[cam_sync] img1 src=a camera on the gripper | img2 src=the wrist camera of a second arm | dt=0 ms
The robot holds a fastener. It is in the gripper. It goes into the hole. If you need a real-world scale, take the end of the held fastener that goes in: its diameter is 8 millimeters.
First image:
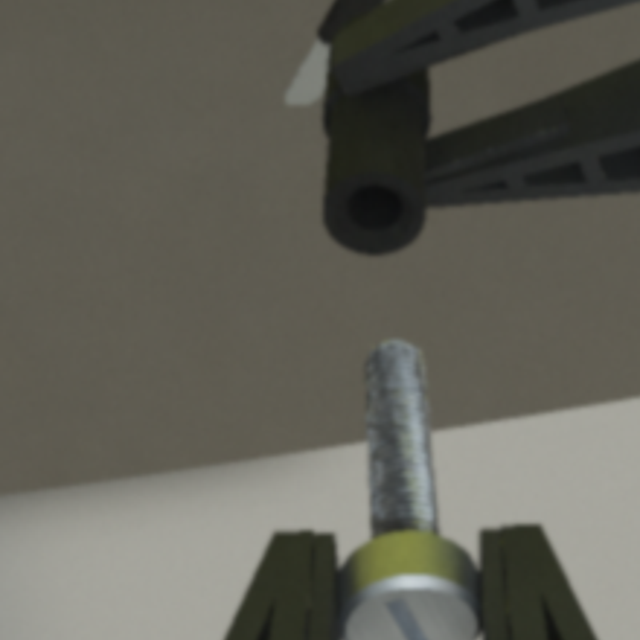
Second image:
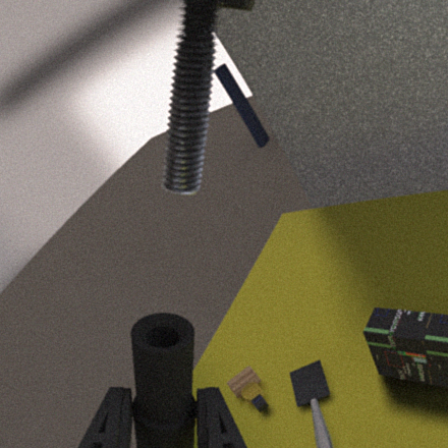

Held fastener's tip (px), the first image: x=394, y=362
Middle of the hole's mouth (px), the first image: x=374, y=214
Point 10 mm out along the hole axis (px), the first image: x=373, y=252
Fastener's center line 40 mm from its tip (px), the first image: x=408, y=585
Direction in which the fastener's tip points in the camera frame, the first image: [-0.06, -0.57, 0.82]
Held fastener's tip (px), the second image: x=180, y=188
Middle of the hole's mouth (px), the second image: x=162, y=331
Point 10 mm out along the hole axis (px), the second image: x=162, y=300
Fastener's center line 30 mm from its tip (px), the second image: x=197, y=39
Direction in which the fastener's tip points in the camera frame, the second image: [-0.09, 0.76, 0.64]
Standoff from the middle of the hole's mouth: 41.5 mm
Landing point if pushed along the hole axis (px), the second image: x=179, y=345
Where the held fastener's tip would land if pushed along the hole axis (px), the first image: x=394, y=184

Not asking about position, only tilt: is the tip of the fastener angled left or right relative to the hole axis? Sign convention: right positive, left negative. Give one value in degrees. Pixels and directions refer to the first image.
-2

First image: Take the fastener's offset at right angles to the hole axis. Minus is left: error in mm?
3.3 mm

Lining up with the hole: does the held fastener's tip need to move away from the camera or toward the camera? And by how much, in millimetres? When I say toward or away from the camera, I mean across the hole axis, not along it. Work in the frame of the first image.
Away, 6.2 mm

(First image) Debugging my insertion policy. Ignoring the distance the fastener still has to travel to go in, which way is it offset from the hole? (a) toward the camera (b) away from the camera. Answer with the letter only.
a

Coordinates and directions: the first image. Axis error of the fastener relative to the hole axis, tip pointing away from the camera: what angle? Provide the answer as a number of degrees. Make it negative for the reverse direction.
7

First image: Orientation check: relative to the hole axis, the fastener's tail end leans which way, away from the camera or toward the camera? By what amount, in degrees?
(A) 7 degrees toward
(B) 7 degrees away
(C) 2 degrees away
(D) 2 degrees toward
A

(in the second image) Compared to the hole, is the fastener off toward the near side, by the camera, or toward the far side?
Toward the near side, 5.5 mm.

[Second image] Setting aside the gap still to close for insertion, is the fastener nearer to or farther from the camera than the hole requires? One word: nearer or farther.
nearer
